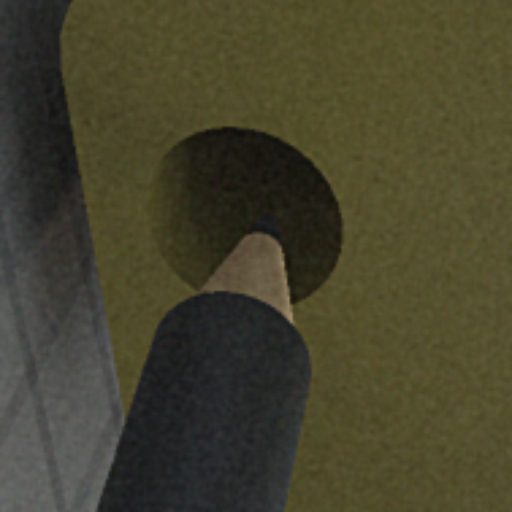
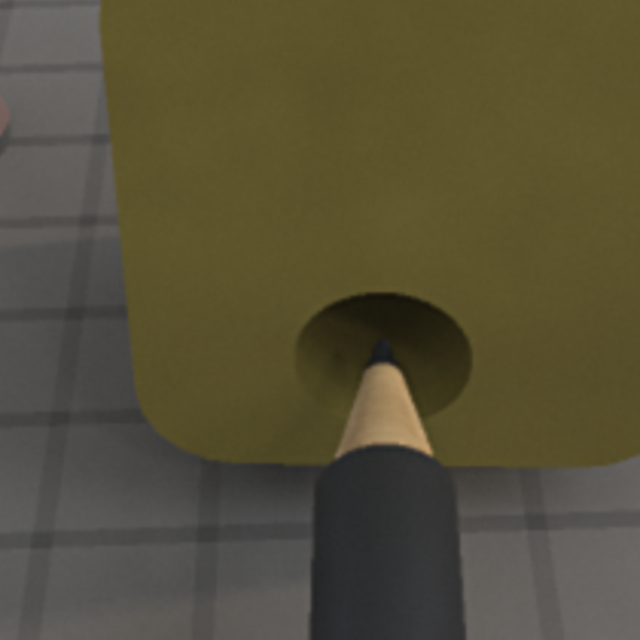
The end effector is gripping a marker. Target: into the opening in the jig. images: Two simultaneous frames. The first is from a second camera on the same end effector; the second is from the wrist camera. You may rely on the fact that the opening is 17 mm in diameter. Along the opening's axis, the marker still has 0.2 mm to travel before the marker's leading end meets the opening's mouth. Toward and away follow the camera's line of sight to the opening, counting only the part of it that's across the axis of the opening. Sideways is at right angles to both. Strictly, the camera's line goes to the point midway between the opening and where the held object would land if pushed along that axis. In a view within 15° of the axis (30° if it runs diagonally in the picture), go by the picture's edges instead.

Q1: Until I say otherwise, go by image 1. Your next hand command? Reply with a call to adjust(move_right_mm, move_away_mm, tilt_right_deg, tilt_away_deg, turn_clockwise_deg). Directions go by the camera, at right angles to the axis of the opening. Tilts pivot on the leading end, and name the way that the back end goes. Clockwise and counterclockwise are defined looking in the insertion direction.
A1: adjust(-1.9, 1.2, -5, 1, 0)
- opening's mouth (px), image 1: (243, 219)
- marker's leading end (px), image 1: (268, 219)
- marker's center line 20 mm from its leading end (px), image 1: (231, 359)
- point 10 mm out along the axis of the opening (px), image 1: (214, 281)
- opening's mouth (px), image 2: (383, 360)
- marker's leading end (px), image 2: (382, 344)
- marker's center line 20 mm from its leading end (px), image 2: (385, 495)
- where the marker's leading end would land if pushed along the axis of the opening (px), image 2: (382, 342)
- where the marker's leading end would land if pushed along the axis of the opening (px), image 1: (269, 218)
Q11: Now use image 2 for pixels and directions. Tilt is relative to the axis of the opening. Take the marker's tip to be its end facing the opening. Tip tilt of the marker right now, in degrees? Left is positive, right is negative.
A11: +2°
